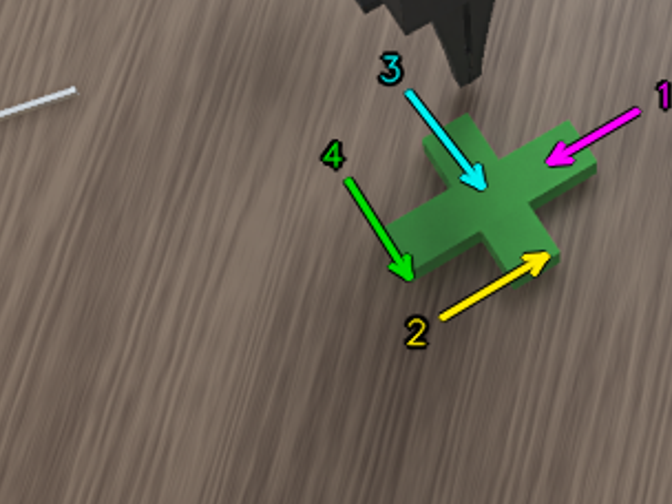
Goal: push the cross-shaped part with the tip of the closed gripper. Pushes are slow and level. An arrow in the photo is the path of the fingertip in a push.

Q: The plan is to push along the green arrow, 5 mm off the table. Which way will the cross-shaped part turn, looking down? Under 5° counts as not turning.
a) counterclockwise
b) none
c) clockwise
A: a
